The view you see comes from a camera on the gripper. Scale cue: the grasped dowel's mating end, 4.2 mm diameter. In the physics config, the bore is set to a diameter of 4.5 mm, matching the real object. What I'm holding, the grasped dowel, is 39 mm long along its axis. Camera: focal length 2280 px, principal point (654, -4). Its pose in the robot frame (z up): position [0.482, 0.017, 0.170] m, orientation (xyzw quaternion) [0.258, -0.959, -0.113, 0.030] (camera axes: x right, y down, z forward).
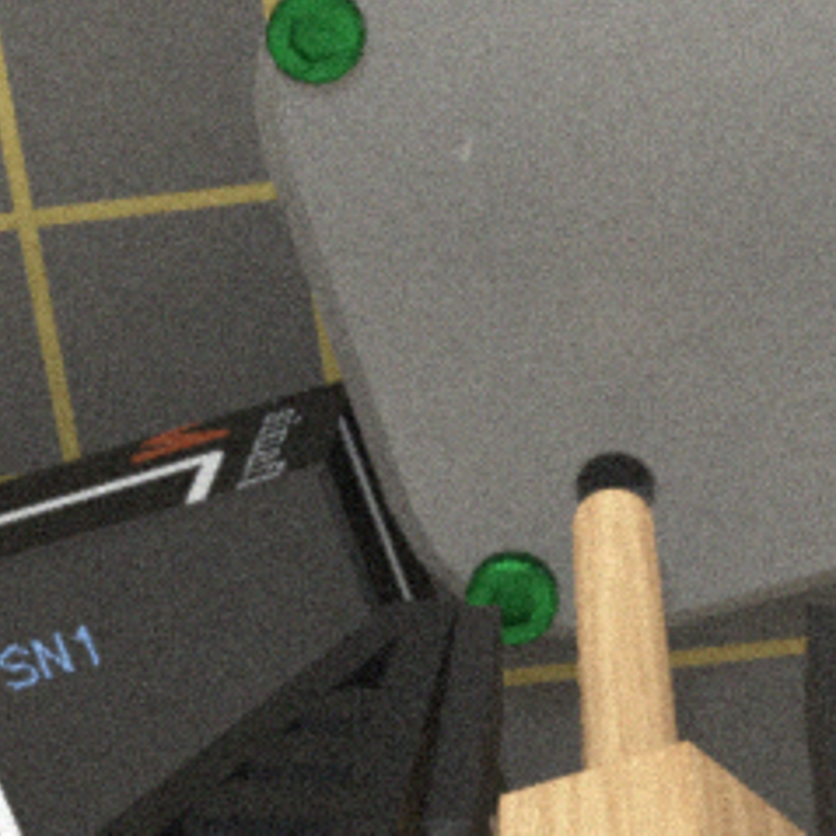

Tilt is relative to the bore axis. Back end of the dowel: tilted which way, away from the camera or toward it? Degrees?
Away from the camera, 2°

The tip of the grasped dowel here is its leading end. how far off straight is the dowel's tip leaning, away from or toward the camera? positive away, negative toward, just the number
-2°

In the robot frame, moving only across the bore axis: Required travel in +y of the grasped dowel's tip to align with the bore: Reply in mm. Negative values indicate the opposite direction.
1.9

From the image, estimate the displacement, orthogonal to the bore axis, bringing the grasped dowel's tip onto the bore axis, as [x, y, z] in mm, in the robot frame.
[-1.0, 1.9, 0.0]

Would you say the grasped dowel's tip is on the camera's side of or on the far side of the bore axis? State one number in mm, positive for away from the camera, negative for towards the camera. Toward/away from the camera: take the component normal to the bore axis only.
-2.2

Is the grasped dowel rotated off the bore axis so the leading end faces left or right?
Left

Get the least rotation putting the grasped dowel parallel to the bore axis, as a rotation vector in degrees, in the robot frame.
[1, 4, 0]

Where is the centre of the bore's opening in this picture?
(614, 492)

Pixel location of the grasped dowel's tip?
(612, 526)

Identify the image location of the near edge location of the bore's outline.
(616, 455)

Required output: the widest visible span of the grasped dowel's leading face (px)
81

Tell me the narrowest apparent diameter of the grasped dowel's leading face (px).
72

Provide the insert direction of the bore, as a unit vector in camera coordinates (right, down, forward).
[0.00, -0.23, 0.97]

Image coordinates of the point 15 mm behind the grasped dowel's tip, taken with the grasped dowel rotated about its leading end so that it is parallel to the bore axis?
(607, 676)

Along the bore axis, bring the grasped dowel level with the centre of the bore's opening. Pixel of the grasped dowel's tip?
(615, 456)
